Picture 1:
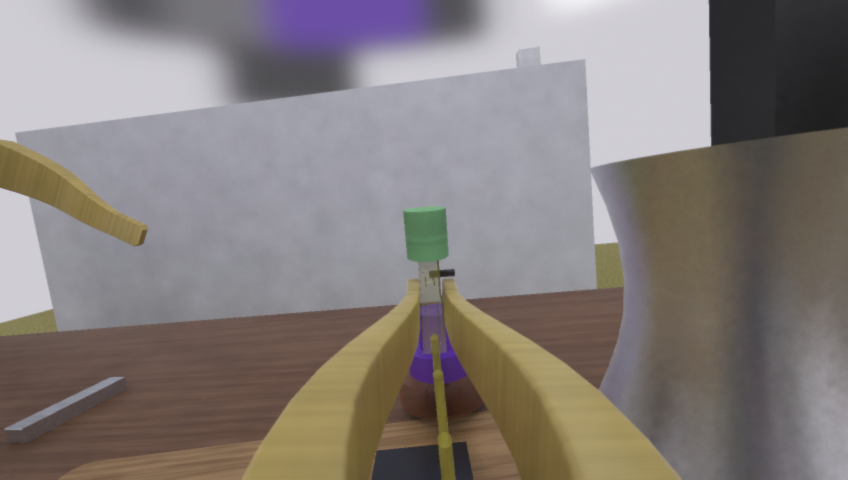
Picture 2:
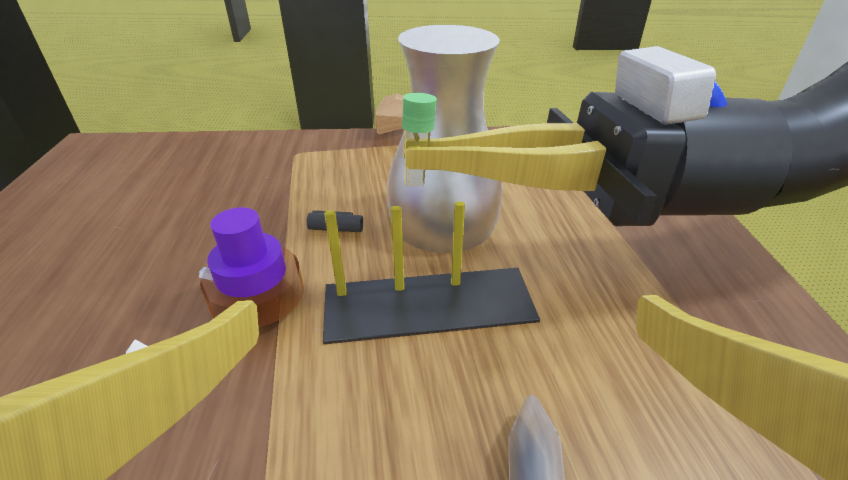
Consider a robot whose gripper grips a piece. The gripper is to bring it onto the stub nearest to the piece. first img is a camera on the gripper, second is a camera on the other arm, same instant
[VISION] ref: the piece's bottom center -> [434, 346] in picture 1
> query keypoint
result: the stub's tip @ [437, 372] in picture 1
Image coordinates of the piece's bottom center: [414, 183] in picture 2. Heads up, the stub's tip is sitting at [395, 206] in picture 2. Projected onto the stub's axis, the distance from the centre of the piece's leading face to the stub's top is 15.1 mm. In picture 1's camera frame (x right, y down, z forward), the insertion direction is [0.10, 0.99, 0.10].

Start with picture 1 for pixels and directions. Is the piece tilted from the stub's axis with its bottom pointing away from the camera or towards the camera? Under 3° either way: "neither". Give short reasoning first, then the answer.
If it were straight, the piece would be seen about 67° from end-on
It's seen about 62° from end-on
Its tail end leans 67 - 62 = 5° towards the camera, so its bottom points away from the camera
Final answer: Away
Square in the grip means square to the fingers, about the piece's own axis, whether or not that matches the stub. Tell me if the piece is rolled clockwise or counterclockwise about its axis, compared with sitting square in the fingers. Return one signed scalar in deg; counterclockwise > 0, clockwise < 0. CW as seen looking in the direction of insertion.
1
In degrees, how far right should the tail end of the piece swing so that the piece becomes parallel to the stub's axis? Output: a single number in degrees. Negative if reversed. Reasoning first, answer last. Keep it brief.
Bottom at [434, 346]
30 mm back along its center line: [428, 264]
If it were straight, that would be at [426, 263]
The difference has a component of 2.3 px right
At about 2.92 px/mm, that's 2.3 / 2.92 = 0.8 mm
Its tail end leans asin(0.8 / 30) = 2° that way, so its bottom points left
Final answer: -2
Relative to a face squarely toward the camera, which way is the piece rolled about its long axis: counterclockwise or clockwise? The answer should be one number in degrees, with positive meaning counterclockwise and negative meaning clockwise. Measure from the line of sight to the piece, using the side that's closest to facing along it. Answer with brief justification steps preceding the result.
Across its bottom, its midline runs from [423, 347] to [445, 345]
Square to the camera, that would run from [423, 347] to [445, 346]
So it's rolled about 1° counterclockwise
Final answer: 1
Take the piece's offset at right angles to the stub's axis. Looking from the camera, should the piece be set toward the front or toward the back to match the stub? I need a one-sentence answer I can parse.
It should be set toward the back.
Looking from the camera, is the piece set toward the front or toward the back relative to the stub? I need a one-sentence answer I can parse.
It is set toward the front.
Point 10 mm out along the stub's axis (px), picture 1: [435, 347]
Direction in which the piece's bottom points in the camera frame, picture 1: [0.07, 0.98, 0.18]
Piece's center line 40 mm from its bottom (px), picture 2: [418, 115]
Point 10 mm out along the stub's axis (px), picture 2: [395, 192]
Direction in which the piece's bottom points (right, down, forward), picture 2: [-0.09, 0.80, 0.59]
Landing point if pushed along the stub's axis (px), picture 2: [414, 205]
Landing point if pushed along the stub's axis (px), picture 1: [438, 387]
